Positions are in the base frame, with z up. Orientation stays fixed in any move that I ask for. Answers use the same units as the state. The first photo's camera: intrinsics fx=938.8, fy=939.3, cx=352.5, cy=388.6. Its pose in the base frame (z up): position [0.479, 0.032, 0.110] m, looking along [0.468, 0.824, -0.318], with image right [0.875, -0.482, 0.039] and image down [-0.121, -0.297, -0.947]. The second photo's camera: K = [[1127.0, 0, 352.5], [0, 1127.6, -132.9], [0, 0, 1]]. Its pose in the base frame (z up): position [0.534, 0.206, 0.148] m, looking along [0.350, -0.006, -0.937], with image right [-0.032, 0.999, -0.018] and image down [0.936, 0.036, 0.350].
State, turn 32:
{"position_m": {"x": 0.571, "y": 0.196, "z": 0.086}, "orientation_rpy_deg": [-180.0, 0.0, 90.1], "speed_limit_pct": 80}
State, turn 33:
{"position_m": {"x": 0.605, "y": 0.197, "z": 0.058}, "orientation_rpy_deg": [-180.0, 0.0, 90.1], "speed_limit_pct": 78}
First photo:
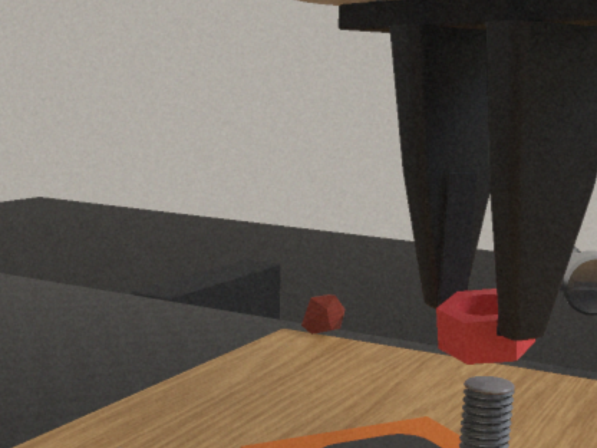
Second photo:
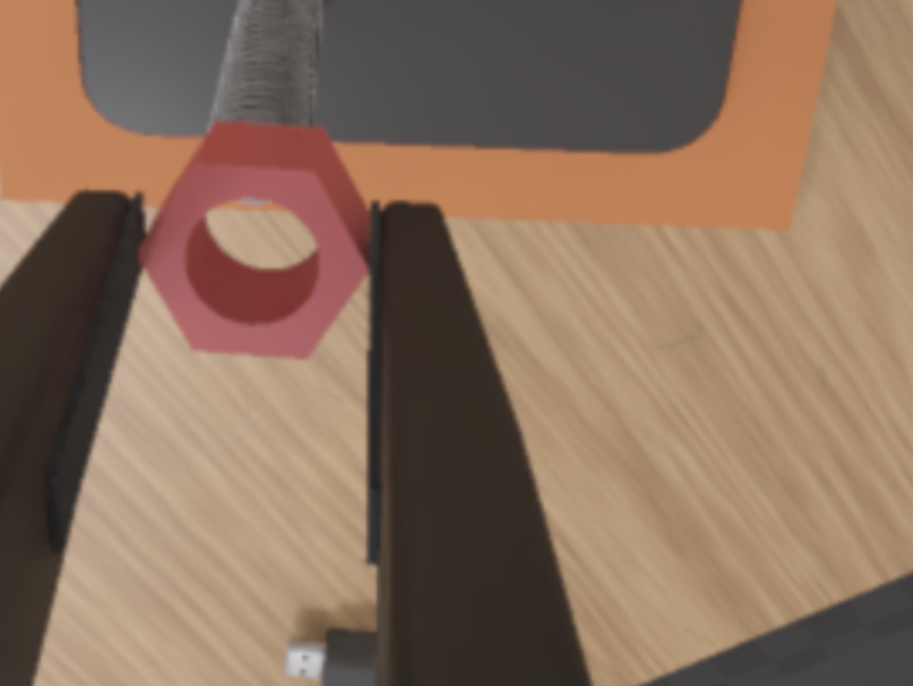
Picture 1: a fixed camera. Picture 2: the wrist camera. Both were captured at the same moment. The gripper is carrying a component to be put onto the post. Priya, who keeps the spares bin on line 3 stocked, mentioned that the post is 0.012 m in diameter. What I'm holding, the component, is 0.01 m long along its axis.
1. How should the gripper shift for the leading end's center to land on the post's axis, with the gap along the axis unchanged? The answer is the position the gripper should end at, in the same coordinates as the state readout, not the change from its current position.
{"x": 0.605, "y": 0.195, "z": 0.058}
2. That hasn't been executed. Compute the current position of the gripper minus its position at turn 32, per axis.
{"x": 0.034, "y": 0.001, "z": -0.028}
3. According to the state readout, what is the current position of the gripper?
{"x": 0.605, "y": 0.197, "z": 0.058}
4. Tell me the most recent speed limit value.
78%
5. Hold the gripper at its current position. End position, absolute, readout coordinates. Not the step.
{"x": 0.605, "y": 0.197, "z": 0.058}
